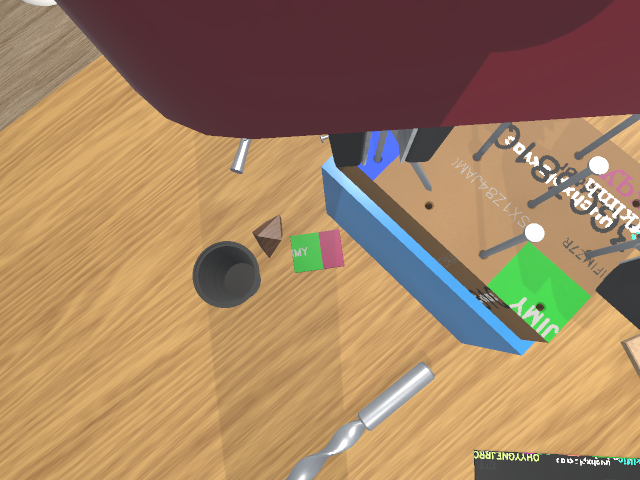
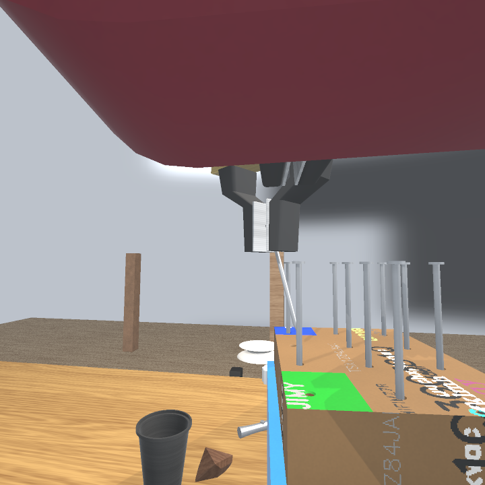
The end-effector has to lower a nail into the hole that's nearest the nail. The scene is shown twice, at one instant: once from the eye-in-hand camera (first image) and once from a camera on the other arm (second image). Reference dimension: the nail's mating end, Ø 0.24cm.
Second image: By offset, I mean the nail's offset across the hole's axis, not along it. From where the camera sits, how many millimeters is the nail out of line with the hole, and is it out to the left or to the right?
2 mm, to the right
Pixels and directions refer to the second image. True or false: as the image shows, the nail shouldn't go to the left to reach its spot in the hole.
False
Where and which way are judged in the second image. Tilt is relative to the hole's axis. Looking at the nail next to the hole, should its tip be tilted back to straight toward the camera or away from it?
Its tip should be tilted back away from the camera.
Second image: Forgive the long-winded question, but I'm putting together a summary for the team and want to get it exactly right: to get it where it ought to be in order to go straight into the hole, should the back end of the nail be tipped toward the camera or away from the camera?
Toward
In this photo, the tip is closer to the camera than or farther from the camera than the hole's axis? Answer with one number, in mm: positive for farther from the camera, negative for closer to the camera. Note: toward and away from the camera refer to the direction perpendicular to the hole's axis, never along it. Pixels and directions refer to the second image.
3
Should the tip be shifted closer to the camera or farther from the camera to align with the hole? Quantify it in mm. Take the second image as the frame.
Closer, 3 mm
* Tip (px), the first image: [430, 190]
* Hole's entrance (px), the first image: [428, 205]
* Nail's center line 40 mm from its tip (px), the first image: [400, 139]
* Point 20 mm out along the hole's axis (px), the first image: [441, 189]
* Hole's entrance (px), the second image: [292, 345]
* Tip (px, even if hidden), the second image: [297, 331]
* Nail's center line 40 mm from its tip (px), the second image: [278, 259]
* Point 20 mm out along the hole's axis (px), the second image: [292, 304]
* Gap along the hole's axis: 6 mm
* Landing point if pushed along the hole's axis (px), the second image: [297, 343]
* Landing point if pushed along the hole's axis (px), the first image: [427, 195]
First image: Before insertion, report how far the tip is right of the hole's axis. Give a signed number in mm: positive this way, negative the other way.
0
